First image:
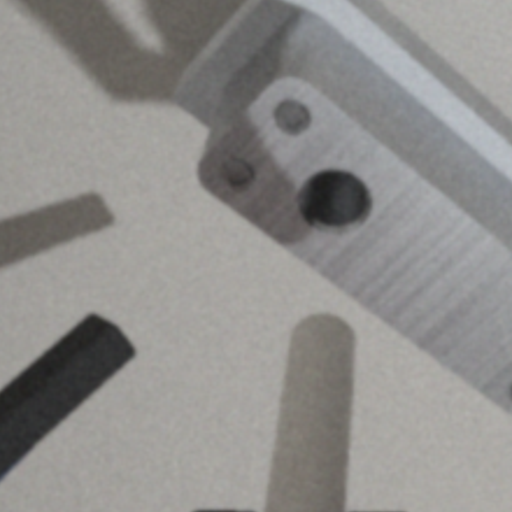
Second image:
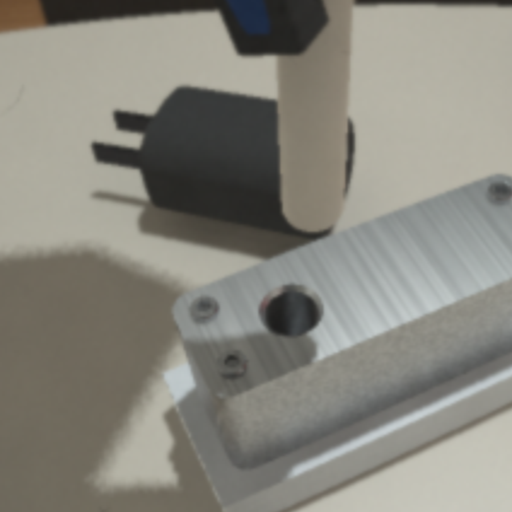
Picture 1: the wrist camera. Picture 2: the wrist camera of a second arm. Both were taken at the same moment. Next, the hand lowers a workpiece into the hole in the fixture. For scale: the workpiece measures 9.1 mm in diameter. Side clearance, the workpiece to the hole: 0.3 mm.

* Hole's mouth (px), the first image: x=335, y=202
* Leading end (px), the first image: x=323, y=336
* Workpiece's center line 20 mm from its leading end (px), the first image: x=313, y=435
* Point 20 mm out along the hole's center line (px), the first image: x=327, y=270
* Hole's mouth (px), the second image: x=291, y=310
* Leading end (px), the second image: x=313, y=210
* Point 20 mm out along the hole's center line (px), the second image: x=283, y=236
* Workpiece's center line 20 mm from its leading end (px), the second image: x=313, y=110
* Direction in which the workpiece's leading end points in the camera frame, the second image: [-0.06, 0.49, 0.87]
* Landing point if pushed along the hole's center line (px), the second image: x=319, y=320
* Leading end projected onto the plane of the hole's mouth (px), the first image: x=334, y=233
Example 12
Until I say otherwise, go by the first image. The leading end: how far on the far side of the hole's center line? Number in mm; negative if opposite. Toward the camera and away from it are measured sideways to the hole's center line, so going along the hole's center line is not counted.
6
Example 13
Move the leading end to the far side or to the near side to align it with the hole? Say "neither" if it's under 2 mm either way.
Near side
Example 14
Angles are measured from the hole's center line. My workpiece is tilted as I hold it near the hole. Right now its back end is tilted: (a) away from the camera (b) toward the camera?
a
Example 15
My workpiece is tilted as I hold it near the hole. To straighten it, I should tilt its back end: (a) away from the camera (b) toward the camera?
b
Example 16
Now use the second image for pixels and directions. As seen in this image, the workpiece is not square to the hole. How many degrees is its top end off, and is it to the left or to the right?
2 degrees, to the right
